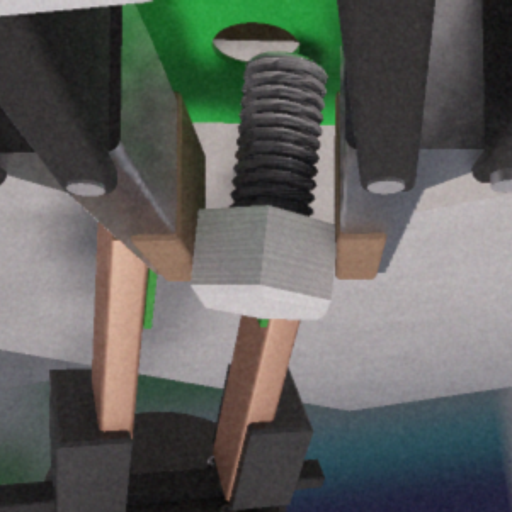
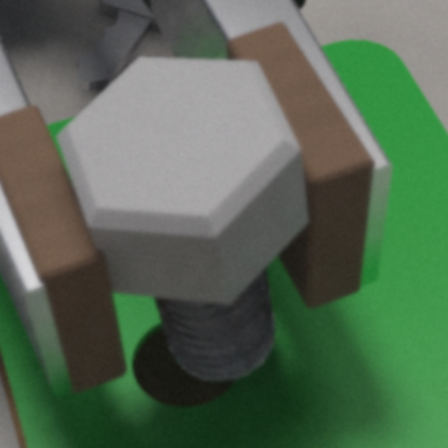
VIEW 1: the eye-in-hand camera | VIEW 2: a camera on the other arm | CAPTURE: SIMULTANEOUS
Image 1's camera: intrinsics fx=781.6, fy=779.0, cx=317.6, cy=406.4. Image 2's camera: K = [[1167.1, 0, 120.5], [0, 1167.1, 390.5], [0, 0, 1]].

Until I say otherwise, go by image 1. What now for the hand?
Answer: Swing the gripped screw's rear end 6 degrees to the right and 3 degrees toward the viewer, pivoting on its tip. Move the gripped screw 5.7 mm to the left and 0.5 mm toward the viewer. Then slide it straight in.
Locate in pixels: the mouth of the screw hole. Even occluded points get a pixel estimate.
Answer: (255, 47)
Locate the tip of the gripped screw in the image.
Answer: (286, 70)
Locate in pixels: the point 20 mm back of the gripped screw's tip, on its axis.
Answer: (275, 174)
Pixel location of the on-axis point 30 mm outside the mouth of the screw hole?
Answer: (255, 202)
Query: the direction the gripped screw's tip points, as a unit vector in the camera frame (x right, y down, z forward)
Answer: [0.10, -0.99, 0.04]
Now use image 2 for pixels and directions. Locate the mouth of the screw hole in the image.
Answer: (186, 360)
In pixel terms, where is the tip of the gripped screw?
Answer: (222, 336)
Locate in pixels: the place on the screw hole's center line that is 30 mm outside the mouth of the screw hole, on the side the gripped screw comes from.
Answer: (170, 229)
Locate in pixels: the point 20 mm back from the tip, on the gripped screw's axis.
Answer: (203, 259)
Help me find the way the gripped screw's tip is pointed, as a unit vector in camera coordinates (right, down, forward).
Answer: [0.20, 0.46, 0.86]
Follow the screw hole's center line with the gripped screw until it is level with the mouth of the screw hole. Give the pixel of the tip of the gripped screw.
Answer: (223, 352)
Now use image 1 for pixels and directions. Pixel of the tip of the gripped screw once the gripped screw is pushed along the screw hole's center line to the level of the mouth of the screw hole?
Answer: (286, 49)
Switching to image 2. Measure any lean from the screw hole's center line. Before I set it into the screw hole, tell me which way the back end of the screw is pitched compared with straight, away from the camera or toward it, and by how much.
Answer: Toward the camera by 4°
